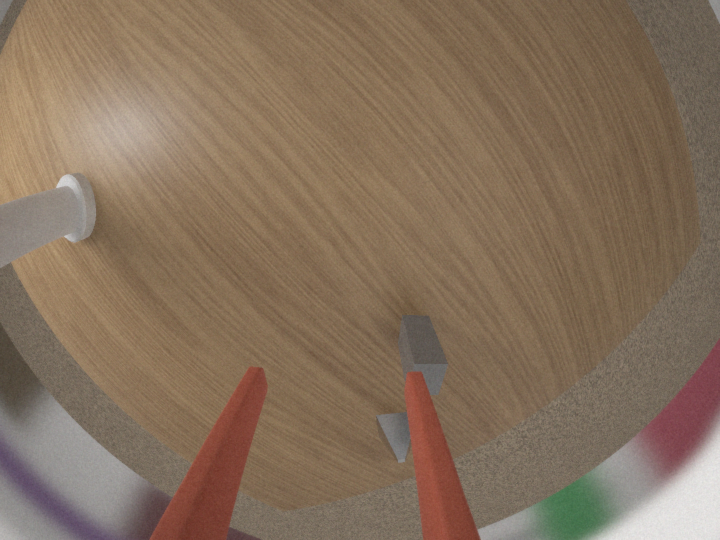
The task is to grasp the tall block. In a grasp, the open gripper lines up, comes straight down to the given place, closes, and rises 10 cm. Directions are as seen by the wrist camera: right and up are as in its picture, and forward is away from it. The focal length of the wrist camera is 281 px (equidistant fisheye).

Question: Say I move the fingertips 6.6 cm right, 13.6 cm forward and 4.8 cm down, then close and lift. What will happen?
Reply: It's held firmly, and lifts cleanly.

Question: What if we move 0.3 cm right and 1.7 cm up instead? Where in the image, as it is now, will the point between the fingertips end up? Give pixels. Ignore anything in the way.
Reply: (341, 343)

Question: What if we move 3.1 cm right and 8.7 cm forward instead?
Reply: (389, 334)

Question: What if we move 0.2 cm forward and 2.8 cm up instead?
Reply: (333, 315)

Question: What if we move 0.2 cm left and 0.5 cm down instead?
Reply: (328, 393)
